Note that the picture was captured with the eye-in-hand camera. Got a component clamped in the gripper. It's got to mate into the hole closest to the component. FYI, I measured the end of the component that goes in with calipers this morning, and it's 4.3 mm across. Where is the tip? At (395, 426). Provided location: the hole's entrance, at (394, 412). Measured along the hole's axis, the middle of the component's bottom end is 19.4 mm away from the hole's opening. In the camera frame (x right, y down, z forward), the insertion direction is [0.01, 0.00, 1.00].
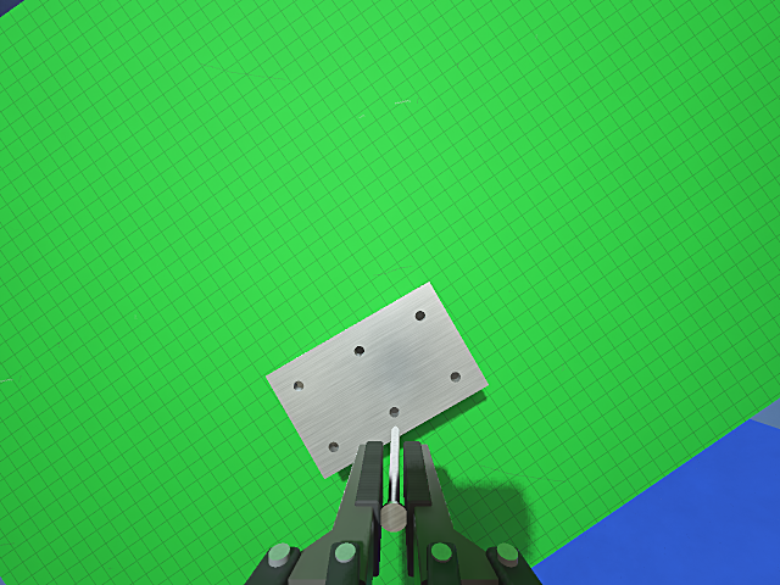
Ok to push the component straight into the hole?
Yes. It's lined up and straight, so slide it straight in.
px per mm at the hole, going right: 1.6
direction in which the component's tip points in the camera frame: [0.02, 0.00, 1.00]
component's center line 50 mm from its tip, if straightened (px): (395, 482)
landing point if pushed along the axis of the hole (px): (395, 412)
